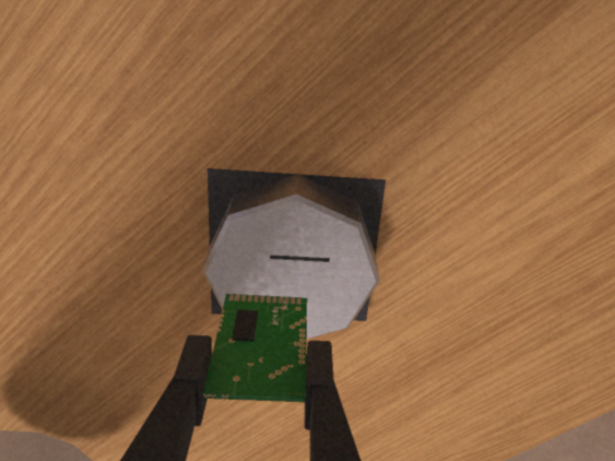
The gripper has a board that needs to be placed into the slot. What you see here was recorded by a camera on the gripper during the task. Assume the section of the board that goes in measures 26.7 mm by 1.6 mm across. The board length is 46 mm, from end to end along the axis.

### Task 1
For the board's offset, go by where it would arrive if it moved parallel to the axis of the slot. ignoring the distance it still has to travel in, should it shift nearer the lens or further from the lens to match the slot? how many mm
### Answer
further from the lens, 25.3 mm
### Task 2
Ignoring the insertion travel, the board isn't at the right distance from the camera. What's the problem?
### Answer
It's too close to the camera.
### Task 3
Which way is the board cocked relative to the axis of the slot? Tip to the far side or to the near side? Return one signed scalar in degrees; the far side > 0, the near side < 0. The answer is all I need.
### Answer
0
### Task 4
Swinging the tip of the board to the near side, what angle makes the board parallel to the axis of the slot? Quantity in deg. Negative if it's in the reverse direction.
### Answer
0
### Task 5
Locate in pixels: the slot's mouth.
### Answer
[299, 258]
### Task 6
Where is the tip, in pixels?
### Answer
[266, 297]
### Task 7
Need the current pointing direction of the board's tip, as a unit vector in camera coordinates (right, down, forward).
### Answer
[-0.03, -0.51, 0.86]
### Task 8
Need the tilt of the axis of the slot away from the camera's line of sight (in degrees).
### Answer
31
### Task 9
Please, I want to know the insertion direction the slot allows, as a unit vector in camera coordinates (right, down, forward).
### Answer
[-0.03, -0.51, 0.86]
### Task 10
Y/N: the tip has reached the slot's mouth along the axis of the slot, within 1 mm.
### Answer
no
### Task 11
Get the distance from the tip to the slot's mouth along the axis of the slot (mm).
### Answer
68.4
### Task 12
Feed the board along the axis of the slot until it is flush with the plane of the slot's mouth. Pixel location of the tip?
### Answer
[277, 206]
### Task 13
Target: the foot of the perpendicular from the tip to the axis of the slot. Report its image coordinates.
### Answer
[296, 358]
